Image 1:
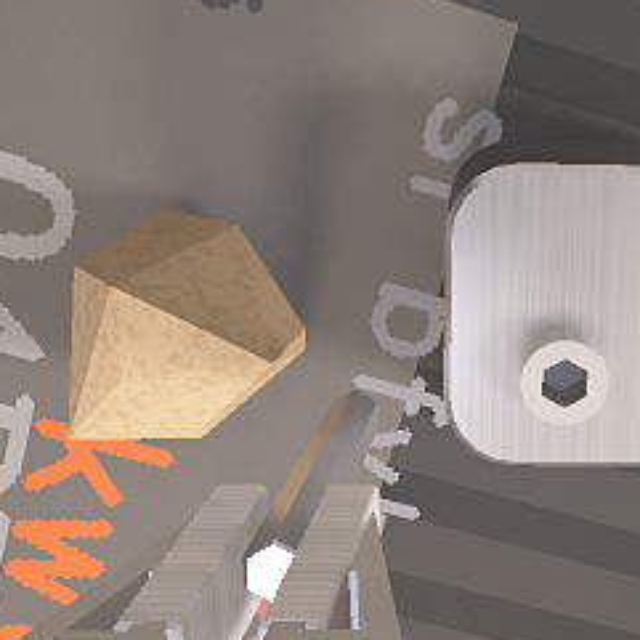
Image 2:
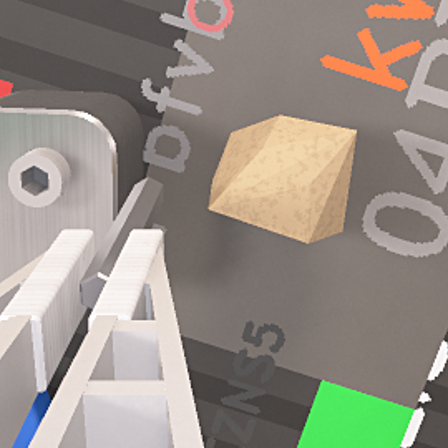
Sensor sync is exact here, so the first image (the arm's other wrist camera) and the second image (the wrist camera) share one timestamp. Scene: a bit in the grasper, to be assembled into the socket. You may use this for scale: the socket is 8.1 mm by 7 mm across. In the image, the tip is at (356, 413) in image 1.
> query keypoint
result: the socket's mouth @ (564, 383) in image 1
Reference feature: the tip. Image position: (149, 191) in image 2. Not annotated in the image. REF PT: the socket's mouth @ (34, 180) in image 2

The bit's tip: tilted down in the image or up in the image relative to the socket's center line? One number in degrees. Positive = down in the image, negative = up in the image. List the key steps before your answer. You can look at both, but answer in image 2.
Tip at (149, 191)
50 mm back along its center line: (107, 278)
If it were straight, that would be at (90, 268)
The difference has a component of 9.2 px down in the image
At about 5.47 px/mm, that's 9.2 / 5.47 = 1.7 mm
Its rear end leans asin(1.7 / 50) = 2° that way, so its tip points up in the image
=> -2
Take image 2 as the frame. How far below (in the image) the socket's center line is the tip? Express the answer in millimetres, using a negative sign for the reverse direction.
-0.7
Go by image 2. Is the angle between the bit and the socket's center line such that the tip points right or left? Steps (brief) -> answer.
Tip at (149, 191)
50 mm back along its center line: (107, 278)
If it were straight, that would be at (90, 268)
The difference has a component of 16.3 px right
At about 5.72 px/mm, that's 16.3 / 5.72 = 2.8 mm
Its rear end leans asin(2.8 / 50) = 3° that way, so its tip points left
=> left
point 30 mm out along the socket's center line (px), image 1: (581, 451)
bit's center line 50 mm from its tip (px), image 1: (287, 548)
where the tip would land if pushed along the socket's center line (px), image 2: (158, 180)
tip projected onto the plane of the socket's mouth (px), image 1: (362, 391)
